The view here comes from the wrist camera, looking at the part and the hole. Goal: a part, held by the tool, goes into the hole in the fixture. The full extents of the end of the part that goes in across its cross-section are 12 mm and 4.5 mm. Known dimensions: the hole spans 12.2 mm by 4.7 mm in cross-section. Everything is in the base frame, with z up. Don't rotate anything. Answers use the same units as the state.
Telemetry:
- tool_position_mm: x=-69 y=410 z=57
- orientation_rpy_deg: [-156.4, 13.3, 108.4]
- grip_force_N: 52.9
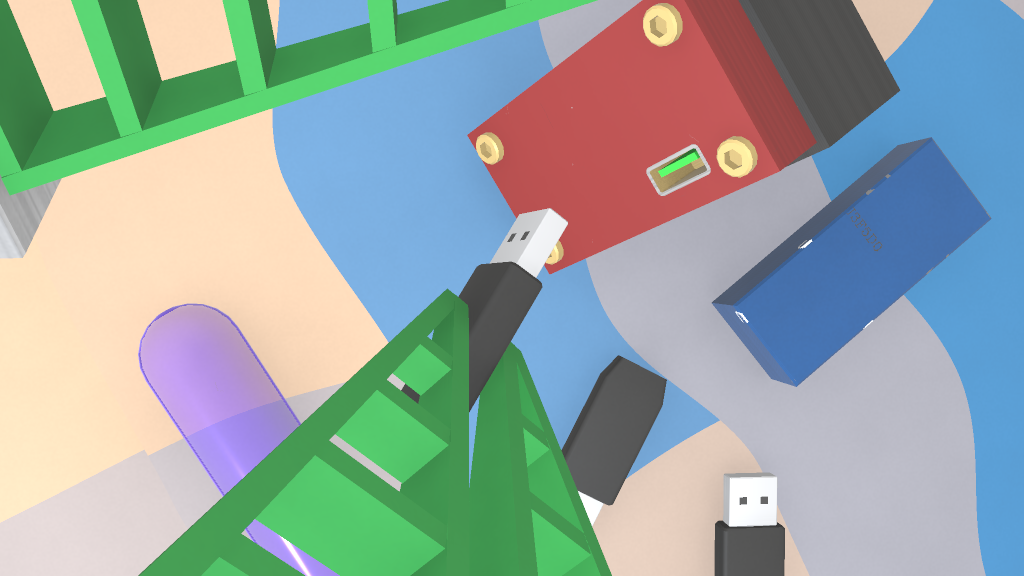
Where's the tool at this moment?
x=-69 y=410 z=57
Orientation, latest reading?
[-156.4, 13.3, 108.4]
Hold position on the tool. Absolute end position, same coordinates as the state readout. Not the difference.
x=-69 y=410 z=57
